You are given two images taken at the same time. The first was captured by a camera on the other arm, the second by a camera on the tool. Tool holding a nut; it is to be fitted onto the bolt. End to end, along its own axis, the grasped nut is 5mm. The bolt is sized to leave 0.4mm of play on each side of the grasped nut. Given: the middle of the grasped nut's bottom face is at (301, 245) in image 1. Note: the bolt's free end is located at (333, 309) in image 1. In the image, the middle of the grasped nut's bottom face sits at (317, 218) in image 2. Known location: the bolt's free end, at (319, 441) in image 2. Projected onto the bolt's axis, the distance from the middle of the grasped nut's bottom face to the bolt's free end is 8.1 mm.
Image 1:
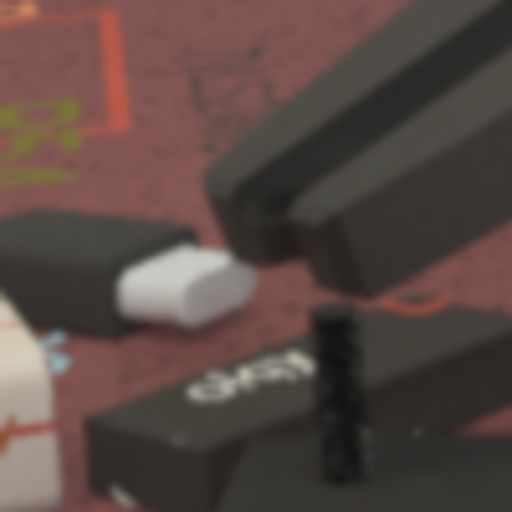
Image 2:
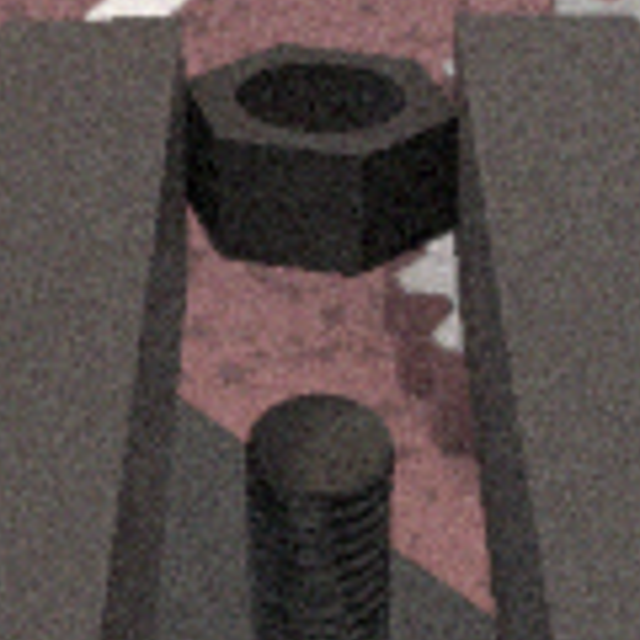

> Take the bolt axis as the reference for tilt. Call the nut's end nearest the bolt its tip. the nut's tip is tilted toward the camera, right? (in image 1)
no
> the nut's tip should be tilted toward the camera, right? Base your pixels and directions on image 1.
yes
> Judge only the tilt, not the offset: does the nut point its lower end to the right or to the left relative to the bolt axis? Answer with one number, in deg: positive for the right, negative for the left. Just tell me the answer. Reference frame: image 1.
12
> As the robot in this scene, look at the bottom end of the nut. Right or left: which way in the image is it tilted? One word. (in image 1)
right
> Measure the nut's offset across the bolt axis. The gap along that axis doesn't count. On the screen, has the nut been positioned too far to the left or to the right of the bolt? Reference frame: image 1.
It has been positioned too far to the left.
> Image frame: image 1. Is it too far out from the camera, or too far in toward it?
Too far in toward the camera, 2.2 mm.
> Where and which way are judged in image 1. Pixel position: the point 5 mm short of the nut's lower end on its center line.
(288, 203)
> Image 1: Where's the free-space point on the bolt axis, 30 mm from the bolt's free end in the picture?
(314, 38)
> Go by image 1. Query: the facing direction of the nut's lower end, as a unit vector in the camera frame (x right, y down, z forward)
[0.32, 0.87, 0.37]
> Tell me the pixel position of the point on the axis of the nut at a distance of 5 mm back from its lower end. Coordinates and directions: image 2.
(321, 99)
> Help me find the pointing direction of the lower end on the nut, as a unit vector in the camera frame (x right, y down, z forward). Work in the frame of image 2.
[-0.02, 0.97, 0.23]
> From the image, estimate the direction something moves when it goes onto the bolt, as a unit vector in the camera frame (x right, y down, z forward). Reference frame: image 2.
[0.00, 0.89, 0.46]
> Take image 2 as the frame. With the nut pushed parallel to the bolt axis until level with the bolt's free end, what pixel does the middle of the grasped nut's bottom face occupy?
(316, 376)
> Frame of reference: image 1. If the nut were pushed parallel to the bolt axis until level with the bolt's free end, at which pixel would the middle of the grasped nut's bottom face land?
(306, 316)
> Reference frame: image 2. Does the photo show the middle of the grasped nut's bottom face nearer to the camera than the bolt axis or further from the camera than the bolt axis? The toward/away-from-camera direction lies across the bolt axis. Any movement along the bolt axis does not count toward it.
further
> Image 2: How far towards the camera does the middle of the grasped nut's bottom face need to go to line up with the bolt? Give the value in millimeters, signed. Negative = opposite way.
3.7
